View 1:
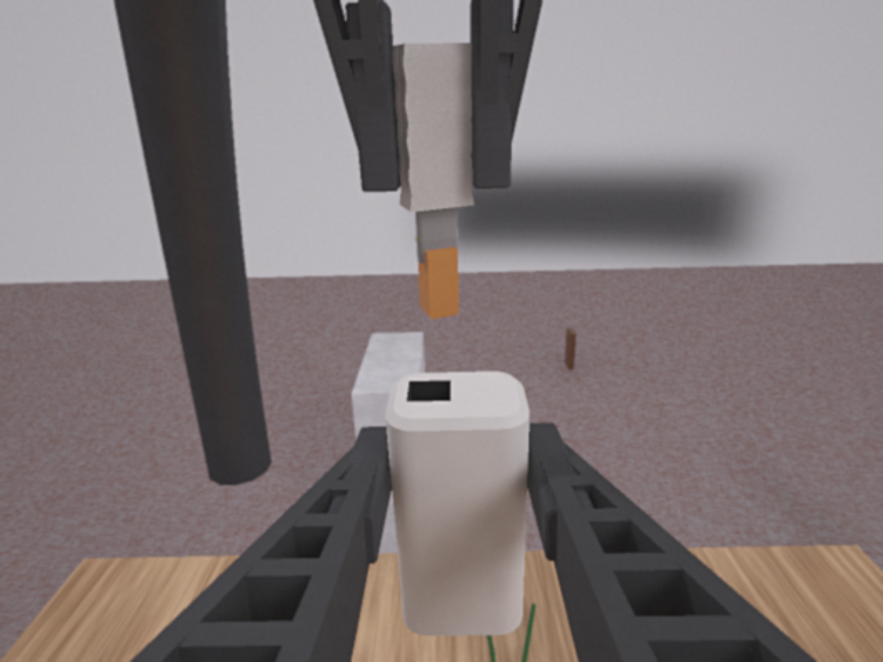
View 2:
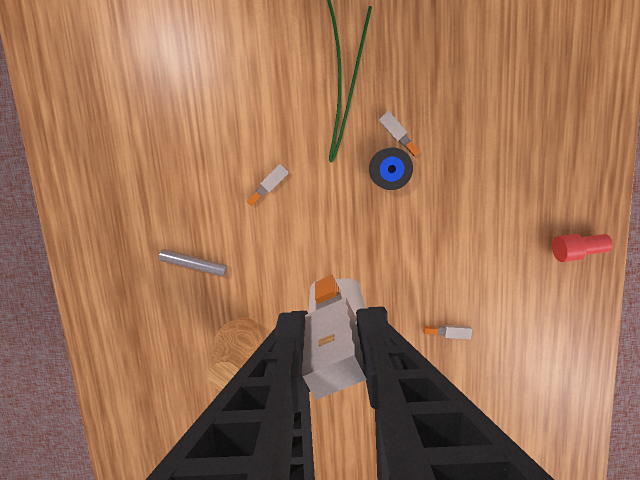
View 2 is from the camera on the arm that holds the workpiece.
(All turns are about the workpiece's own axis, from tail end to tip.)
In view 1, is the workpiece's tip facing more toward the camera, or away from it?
away
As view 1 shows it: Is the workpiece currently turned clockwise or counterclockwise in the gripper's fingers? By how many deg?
counterclockwise, 22 deg
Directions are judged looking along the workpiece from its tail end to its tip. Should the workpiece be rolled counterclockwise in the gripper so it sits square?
no
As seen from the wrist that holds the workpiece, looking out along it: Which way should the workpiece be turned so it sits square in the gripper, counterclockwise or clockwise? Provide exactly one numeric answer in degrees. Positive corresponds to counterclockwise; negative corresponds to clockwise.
-22
